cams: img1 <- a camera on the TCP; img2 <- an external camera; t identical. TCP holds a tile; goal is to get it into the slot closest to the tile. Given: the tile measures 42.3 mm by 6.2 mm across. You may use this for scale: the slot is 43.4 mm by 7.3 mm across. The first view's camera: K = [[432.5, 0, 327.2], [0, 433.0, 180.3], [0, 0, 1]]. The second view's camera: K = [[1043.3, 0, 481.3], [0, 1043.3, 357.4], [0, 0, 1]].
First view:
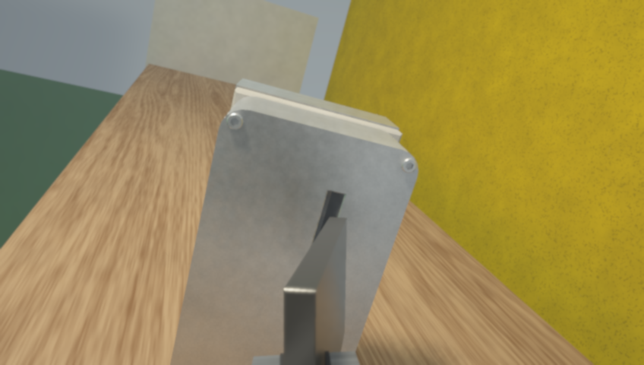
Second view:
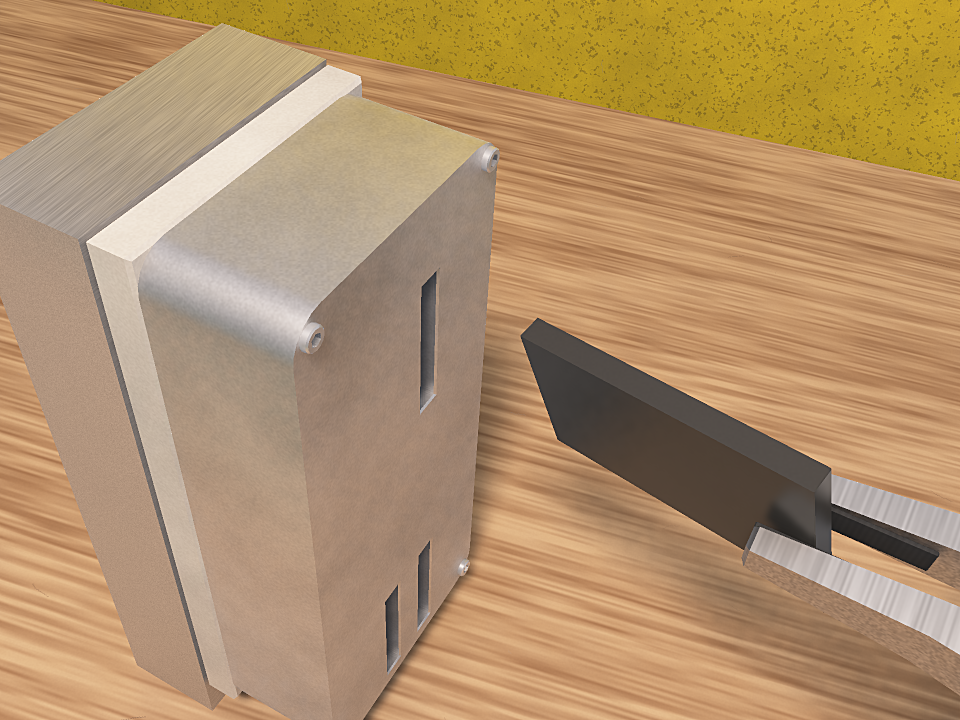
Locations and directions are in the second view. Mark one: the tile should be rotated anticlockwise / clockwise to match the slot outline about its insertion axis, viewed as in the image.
clockwise

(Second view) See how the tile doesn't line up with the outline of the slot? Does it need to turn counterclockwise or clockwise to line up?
clockwise

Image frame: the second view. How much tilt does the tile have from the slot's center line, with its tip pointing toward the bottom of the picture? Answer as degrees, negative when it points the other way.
-5

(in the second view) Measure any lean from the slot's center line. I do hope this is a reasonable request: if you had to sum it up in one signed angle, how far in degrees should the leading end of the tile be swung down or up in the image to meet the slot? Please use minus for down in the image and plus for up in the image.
-5°

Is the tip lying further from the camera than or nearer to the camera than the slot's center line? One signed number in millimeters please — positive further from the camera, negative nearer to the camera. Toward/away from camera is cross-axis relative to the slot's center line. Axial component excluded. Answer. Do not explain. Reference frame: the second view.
0

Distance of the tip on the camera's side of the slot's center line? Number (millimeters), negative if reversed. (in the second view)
0

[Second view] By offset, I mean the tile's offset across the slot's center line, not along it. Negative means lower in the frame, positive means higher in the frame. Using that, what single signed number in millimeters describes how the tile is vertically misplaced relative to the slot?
+3 mm

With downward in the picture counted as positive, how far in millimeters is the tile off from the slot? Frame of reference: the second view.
-3 mm

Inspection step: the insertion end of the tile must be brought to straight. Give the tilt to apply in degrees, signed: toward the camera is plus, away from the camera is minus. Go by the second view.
17°

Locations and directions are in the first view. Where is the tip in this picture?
[337, 274]

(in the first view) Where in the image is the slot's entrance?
[322, 238]

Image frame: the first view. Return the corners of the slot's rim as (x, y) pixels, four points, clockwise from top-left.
[328, 190], [344, 194], [317, 283], [301, 280]

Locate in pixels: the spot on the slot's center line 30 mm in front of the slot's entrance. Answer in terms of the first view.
[328, 275]

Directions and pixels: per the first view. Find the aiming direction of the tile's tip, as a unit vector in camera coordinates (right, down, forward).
[0.12, -0.10, 0.99]

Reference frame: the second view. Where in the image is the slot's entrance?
[429, 344]

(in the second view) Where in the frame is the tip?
[547, 381]

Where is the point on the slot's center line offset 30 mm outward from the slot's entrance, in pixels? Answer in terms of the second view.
[535, 390]

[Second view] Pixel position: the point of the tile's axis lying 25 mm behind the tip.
[630, 427]

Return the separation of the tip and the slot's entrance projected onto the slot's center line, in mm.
32

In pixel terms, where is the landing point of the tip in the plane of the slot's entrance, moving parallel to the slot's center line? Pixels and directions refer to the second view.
[434, 333]

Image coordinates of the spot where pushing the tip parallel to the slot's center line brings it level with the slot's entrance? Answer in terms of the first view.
[329, 236]
